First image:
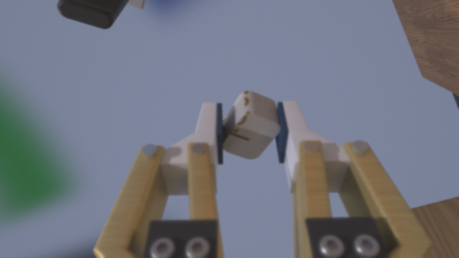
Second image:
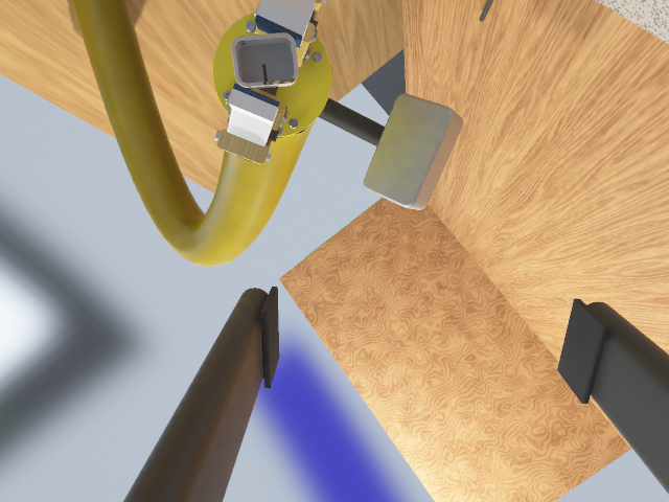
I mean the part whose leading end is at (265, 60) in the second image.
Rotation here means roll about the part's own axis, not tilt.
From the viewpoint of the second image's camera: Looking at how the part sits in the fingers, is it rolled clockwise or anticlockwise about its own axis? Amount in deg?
27° anticlockwise
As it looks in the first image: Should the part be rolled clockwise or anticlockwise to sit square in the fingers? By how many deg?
27° anticlockwise
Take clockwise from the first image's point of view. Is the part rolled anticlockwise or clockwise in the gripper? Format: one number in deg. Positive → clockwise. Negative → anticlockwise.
27
